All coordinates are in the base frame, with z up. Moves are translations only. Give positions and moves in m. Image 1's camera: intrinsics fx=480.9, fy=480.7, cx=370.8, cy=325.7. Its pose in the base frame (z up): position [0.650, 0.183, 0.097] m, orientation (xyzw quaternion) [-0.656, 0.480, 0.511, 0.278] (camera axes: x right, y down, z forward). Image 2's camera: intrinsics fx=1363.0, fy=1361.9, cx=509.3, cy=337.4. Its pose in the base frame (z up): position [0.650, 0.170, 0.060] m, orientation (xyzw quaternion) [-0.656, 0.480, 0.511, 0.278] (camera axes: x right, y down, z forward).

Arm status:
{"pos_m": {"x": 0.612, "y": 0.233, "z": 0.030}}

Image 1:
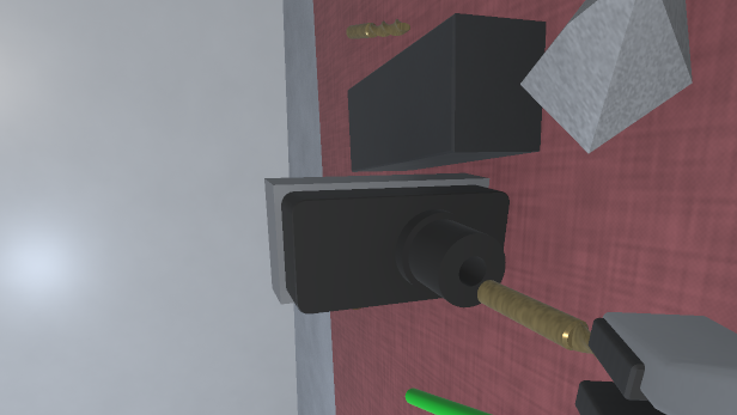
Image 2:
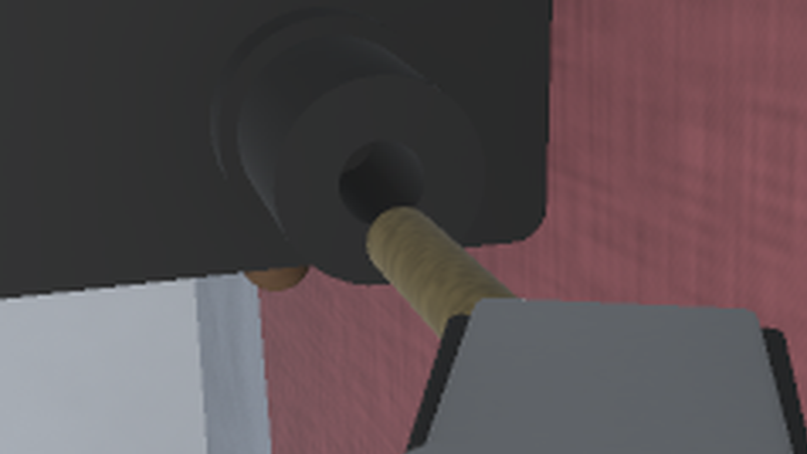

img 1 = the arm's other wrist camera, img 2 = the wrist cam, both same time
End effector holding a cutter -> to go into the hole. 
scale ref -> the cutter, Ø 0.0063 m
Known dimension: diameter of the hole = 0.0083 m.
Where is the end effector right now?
{"x": 0.612, "y": 0.233, "z": 0.030}
